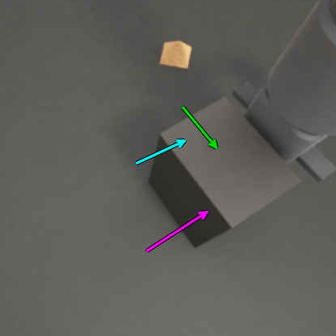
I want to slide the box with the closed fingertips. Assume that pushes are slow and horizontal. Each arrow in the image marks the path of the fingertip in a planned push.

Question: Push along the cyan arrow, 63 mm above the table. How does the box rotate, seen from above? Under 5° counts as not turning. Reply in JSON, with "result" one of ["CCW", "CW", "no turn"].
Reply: {"result": "CW"}

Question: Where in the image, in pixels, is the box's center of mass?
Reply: [208, 181]

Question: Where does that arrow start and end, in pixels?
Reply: From [136, 163] to [184, 140]
